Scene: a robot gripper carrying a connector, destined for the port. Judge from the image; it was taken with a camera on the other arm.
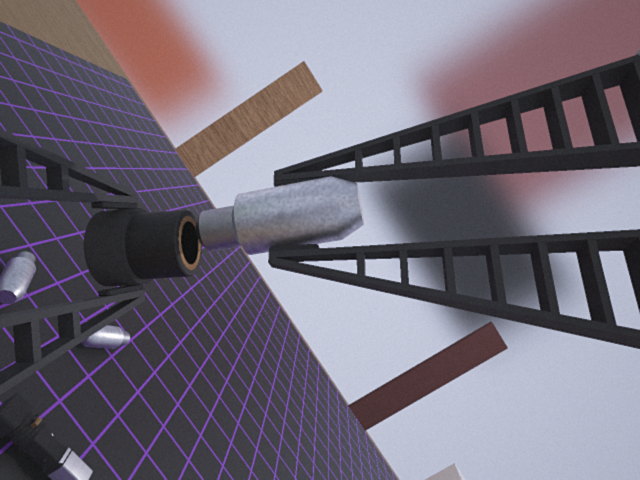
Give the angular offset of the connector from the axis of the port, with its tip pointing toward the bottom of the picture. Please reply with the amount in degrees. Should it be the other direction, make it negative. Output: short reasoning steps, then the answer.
Tip at (202, 232)
30 mm back along its center line: (296, 215)
If it were straight, that would be at (298, 225)
The difference has a component of 9.7 px toward the top of the picture
At about 3.35 px/mm, that's 9.7 / 3.35 = 2.9 mm
Its tail end leans asin(2.9 / 30) = 6° that way, so its tip points toward the bottom of the picture
Answer: 6
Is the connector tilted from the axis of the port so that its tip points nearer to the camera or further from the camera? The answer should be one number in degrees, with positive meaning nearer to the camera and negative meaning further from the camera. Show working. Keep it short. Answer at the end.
If it were straight, the connector would be seen about 69° from end-on
It's seen about 67° from end-on
Its tail end leans 69 - 67 = 2° nearer to the camera, so its tip points further from the camera
Answer: -2
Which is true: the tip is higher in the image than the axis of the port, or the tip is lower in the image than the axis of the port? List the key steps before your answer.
Tip at (202, 232), port at (190, 242)
Gap along the axis ≈ 3.0 mm
Pushed straight in, it lands at (192, 232)
Its miss has a component of 9.9 px toward the top of the picture
Scale that way ≈ 3.28 px/mm
Offset = 9.9 / 3.28 = 3.0 mm
Answer: Higher
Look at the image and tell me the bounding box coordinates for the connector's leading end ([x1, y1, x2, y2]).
[195, 218, 208, 246]
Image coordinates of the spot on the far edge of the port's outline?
(198, 242)
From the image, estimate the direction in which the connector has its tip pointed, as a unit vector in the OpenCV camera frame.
[-0.98, 0.16, 0.15]
